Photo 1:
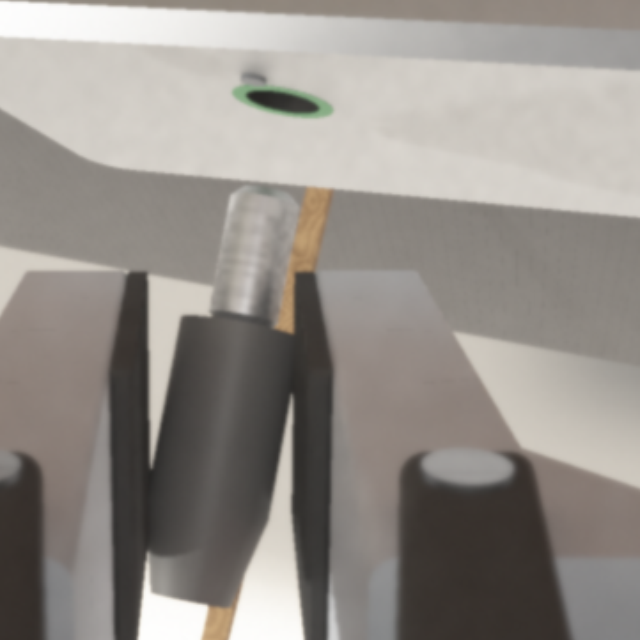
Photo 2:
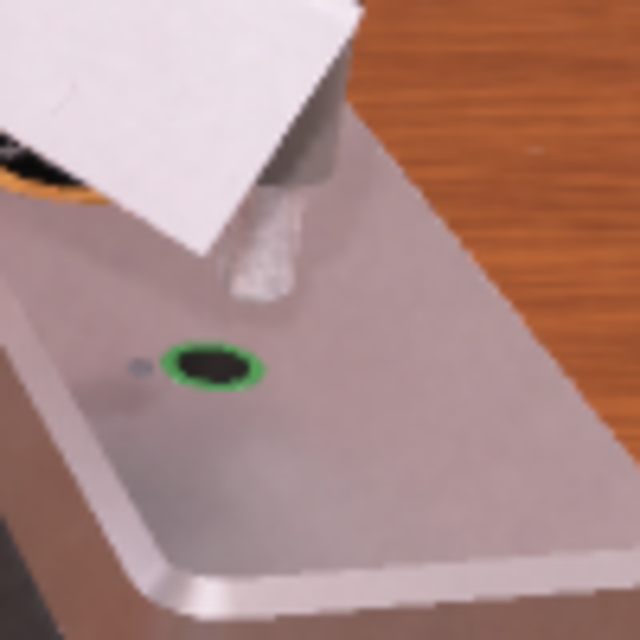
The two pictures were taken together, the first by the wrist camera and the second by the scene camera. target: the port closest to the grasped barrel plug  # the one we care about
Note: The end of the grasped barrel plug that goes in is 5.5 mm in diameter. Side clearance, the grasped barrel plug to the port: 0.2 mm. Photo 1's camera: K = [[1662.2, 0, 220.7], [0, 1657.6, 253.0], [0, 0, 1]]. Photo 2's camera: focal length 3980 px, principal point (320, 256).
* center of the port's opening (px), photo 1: (282, 101)
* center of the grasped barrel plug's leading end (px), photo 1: (266, 191)
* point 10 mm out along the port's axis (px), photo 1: (258, 224)
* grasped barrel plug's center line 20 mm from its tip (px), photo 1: (219, 442)
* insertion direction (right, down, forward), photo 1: [0.19, -0.97, 0.17]
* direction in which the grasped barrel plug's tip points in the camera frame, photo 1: [0.19, -0.97, 0.15]
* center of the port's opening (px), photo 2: (212, 366)
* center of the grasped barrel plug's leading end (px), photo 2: (254, 291)
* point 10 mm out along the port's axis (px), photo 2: (224, 249)
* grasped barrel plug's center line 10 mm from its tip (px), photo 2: (270, 172)
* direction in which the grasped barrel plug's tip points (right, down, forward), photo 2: [-0.12, 0.90, 0.42]
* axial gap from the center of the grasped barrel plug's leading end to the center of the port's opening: 0.68 cm
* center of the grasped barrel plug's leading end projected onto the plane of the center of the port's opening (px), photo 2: (246, 370)
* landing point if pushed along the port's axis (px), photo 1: (282, 110)
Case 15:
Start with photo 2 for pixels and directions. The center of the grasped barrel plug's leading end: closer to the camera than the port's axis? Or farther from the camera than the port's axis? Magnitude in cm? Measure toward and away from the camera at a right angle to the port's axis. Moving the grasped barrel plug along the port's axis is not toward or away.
0.01 cm closer
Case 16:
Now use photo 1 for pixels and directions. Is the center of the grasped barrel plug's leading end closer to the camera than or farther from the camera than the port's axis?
farther
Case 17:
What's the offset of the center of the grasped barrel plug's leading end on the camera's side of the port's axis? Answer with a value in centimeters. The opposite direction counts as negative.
-0.26
